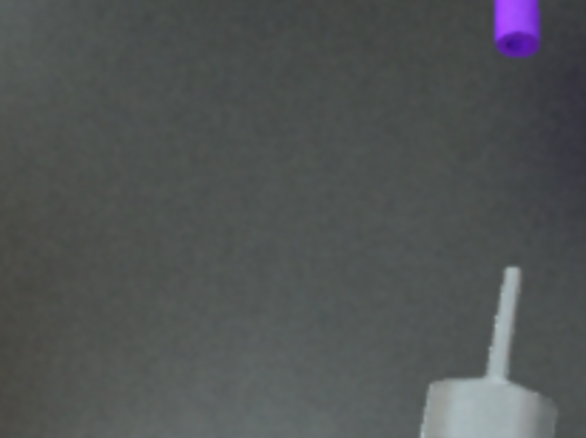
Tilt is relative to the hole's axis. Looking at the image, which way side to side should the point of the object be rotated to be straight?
Left

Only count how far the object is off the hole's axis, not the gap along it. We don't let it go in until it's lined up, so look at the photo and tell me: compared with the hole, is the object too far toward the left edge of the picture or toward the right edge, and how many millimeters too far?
Toward the left edge, 1 mm
